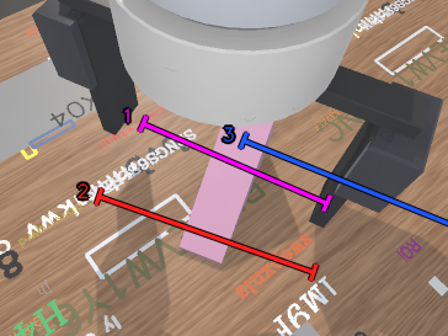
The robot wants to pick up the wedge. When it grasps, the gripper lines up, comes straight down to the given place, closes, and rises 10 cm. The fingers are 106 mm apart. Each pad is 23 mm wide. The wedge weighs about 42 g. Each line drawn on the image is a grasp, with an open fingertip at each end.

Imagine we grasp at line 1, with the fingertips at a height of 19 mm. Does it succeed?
Yes
